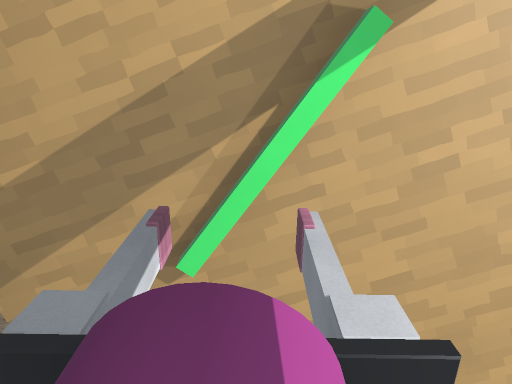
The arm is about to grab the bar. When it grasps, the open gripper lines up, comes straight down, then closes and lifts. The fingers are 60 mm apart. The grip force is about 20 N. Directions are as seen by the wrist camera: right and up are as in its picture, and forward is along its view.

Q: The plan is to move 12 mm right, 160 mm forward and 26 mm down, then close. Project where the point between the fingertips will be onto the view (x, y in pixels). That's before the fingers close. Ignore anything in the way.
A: [257, 239]

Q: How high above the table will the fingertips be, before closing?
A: 5 mm

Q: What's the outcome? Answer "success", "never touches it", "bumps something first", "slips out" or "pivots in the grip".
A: bumps something first
